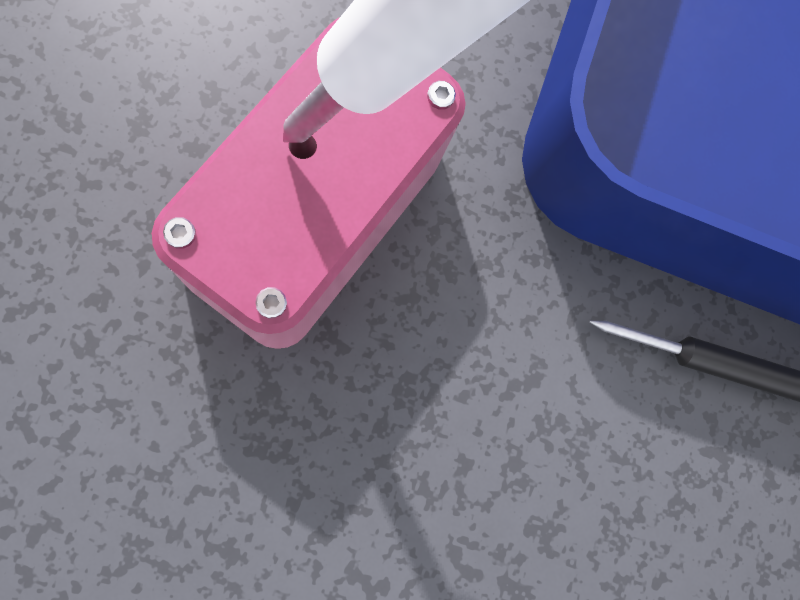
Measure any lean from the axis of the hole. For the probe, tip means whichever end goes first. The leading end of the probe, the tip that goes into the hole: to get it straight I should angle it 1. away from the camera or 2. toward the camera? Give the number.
2
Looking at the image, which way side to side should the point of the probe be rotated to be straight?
Right
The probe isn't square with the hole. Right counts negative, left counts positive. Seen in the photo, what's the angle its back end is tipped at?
-19°
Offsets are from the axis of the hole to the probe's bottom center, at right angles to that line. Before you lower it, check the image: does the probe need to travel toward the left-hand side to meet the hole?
No
